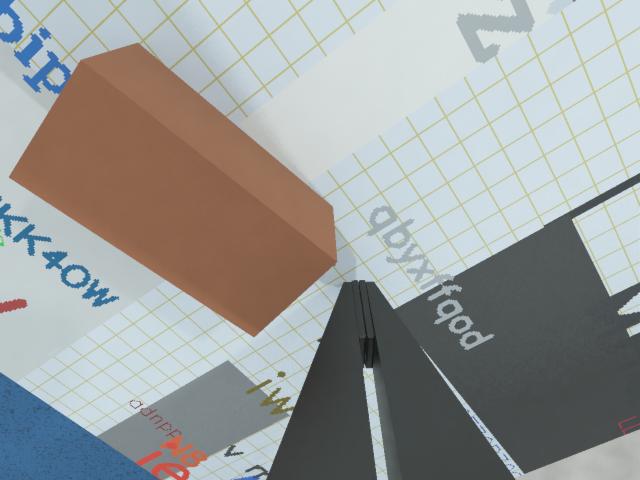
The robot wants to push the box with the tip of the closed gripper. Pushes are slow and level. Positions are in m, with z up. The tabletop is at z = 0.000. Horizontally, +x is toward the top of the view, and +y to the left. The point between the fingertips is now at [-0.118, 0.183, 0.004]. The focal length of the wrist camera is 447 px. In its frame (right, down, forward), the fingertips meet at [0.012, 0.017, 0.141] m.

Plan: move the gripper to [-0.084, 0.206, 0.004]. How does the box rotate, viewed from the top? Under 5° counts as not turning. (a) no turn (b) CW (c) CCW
c

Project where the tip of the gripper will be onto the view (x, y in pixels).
[281, 198]

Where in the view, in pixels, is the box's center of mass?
[197, 194]
